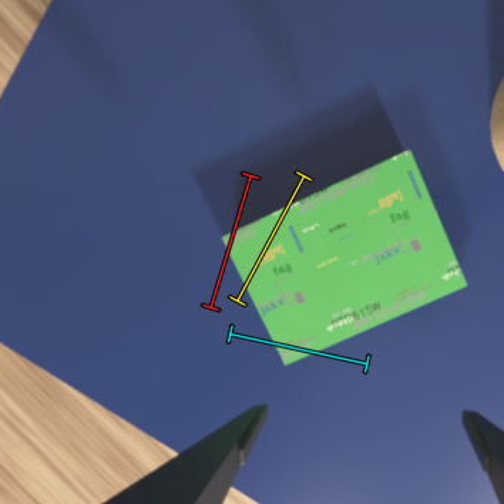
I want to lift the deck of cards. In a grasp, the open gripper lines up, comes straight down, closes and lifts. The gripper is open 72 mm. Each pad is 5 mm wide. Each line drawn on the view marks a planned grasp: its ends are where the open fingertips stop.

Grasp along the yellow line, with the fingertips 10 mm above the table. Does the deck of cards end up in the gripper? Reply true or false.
false
